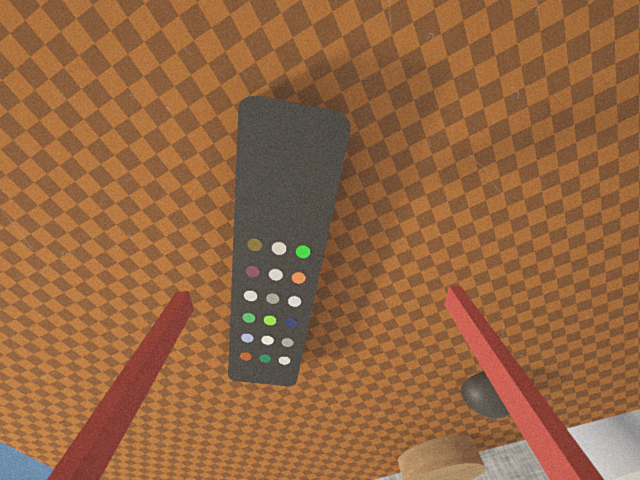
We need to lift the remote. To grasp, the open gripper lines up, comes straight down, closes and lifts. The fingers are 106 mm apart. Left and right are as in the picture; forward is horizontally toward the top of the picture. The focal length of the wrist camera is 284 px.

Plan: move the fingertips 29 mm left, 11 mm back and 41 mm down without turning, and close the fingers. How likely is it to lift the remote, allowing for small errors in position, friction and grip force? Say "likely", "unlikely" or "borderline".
likely
